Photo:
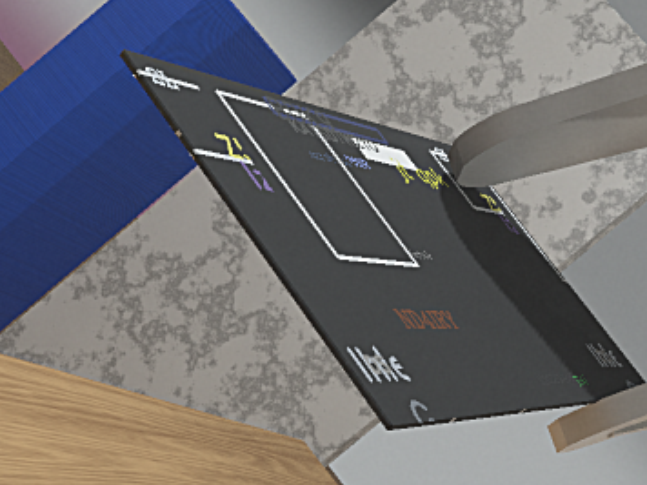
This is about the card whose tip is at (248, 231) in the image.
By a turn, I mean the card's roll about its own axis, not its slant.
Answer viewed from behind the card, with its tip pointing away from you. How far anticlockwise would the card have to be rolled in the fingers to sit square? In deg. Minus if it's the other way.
18
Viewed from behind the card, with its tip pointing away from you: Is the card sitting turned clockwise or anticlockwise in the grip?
clockwise
